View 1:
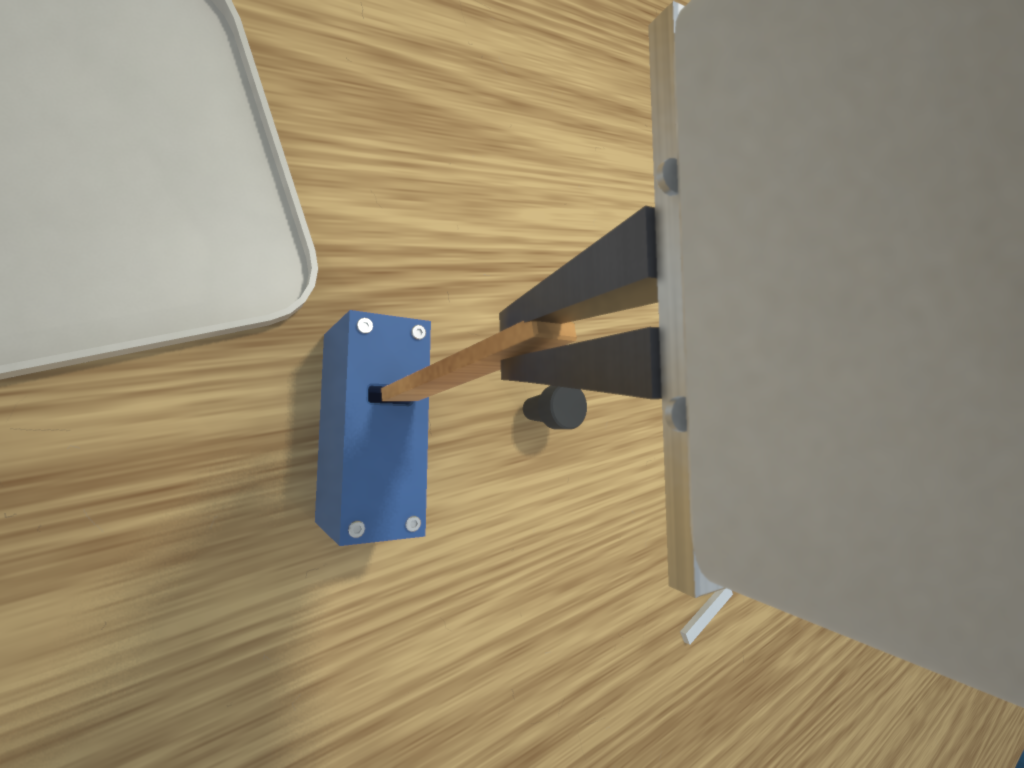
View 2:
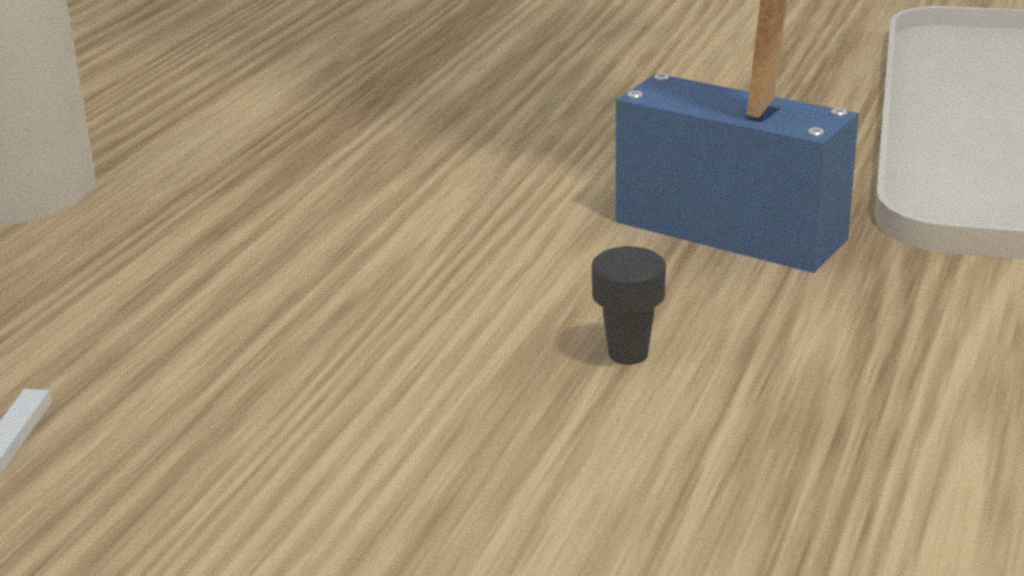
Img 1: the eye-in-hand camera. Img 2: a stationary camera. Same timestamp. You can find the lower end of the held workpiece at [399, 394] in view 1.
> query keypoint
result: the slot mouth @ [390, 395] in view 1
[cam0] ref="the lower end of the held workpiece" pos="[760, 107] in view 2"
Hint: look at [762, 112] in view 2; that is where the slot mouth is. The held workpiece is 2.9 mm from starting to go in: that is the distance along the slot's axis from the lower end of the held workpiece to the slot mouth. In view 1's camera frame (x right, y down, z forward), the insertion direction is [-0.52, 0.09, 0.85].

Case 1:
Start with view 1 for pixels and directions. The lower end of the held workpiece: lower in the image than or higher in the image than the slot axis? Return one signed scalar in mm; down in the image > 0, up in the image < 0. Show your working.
Leading end at [399, 394], slot at [390, 395]
Gap along the axis ≈ 2.9 mm
Pushed straight in, it lands at [397, 395]
Its miss has a component of 1.7 px down in the image
Scale that way ≈ 2.61 px/mm
Offset = 1.7 / 2.61 = 0.7 mm
=> 0.7
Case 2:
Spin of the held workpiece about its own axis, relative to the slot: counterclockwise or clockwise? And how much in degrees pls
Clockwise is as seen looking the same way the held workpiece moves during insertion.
Counterclockwise, 4 degrees
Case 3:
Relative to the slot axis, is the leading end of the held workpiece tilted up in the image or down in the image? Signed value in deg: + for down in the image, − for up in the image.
6
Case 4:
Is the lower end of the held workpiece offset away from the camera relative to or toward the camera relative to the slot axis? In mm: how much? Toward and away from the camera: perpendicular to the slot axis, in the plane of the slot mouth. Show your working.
View 1: leading end at [399, 394], slot at [390, 395]
View 2: leading end at [760, 107], slot at [762, 112]
Let g be the gap along the axis, d the offset away from view 1's camera, and s the offset downward in view 1
s ≈ 0.7 mm
In view 1 it looks 3.3 mm out along the axis: 0.3 g + 0.95 d - 0.01 s = 3.3
In view 2 it looks 1.8 mm out along the axis: 0.93 g - 0.37 d + 0.06 s = 1.8
Solving: g = 2.9 mm, d = 2.6 mm
=> Away, 2.6 mm
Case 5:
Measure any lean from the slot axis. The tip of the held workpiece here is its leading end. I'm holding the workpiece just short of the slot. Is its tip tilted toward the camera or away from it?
Toward the camera.
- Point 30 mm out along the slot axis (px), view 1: [418, 389]
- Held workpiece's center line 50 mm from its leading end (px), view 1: [476, 362]
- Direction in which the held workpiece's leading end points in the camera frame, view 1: [-0.64, 0.21, 0.74]
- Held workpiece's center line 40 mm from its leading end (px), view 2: [772, 12]
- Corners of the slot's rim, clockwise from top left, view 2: [745, 118], [764, 103], [780, 106], [761, 121]
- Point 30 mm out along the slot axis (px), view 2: [766, 35]
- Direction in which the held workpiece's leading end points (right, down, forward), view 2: [0.00, 0.76, 0.65]
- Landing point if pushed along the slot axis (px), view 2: [759, 114]
